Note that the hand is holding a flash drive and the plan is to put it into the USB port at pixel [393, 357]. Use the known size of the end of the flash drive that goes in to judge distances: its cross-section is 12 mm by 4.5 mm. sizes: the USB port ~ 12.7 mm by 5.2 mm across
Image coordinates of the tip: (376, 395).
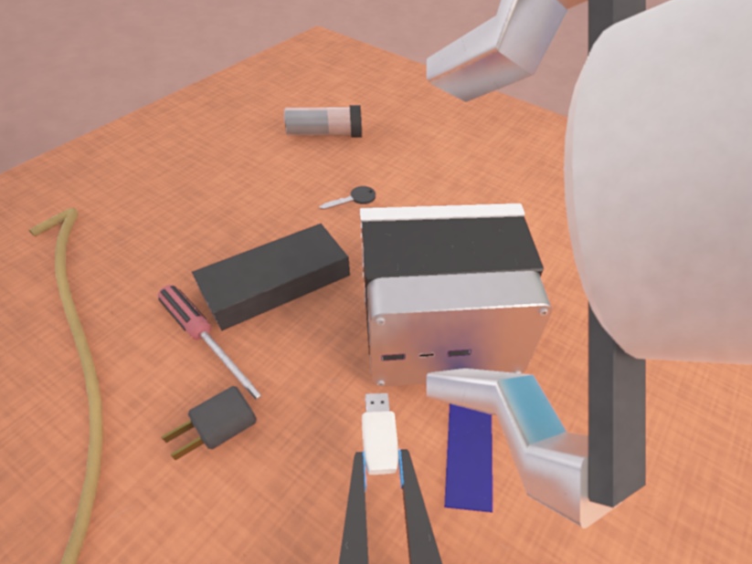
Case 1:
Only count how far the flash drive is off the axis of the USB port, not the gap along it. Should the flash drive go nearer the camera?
Yes
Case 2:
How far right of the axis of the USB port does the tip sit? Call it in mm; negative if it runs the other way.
-11
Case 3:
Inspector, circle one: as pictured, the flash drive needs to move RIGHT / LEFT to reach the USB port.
Right
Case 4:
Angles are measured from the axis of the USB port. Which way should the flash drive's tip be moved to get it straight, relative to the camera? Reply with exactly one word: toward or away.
toward
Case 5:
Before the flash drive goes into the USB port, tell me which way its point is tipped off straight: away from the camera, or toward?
Away
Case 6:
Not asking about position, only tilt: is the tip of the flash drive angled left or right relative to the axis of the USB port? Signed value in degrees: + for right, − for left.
0
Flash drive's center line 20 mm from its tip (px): (379, 428)
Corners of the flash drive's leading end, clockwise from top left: (365, 393), (387, 392), (387, 397), (365, 398)
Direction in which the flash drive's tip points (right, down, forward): [-0.12, -0.75, 0.65]
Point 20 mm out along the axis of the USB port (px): (396, 388)
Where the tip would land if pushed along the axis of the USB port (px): (374, 363)
